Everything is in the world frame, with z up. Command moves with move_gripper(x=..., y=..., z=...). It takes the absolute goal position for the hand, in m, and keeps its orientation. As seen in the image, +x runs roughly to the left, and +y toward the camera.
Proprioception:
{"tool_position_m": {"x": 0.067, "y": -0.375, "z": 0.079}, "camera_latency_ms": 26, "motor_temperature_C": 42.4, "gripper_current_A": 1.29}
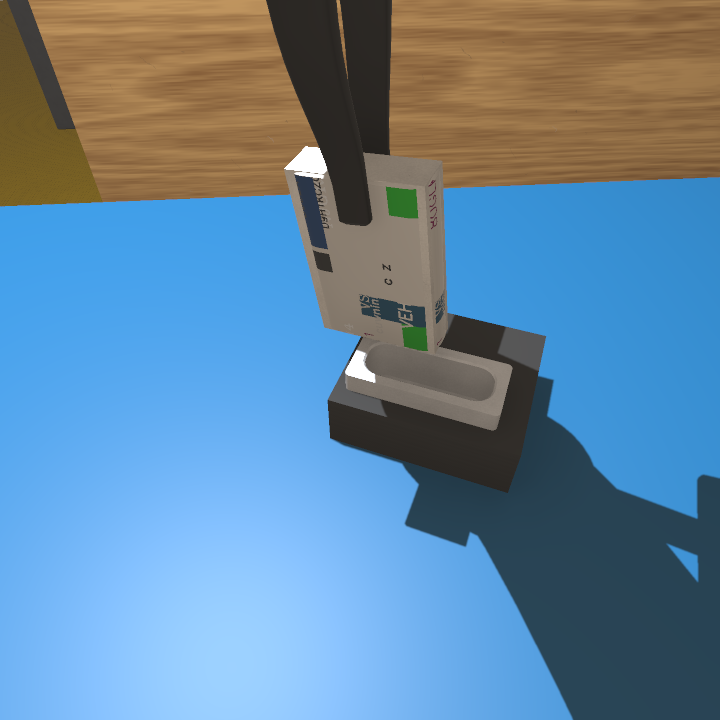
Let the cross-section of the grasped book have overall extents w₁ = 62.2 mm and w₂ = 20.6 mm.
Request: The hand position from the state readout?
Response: {"x": 0.067, "y": -0.375, "z": 0.079}
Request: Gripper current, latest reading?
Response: 1.29 A
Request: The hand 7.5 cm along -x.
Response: move_gripper(x=-0.008, y=-0.375, z=0.079)
